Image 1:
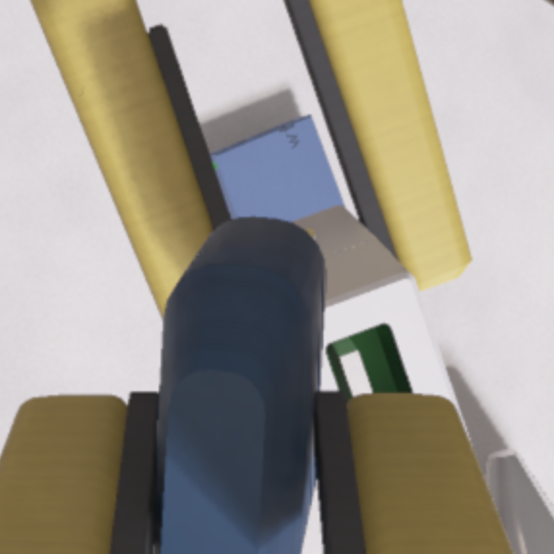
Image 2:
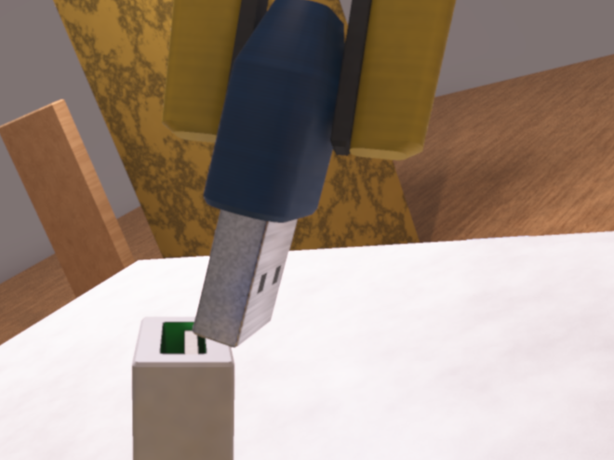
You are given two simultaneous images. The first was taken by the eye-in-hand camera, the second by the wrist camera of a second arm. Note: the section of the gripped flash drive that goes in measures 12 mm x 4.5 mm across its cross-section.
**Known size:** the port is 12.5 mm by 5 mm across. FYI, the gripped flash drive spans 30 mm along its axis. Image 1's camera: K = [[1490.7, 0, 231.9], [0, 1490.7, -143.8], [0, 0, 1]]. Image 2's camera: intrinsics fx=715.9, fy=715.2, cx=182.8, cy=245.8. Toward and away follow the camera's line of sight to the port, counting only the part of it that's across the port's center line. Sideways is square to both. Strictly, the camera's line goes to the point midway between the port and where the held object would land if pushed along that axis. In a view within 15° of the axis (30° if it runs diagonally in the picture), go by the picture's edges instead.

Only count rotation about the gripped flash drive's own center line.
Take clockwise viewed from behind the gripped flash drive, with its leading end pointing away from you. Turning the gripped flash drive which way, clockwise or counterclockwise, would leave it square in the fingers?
counterclockwise
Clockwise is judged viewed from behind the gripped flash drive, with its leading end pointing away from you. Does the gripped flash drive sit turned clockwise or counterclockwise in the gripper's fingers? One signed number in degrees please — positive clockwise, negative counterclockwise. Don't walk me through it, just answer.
+3.4
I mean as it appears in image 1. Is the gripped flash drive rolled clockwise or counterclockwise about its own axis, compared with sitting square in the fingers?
clockwise
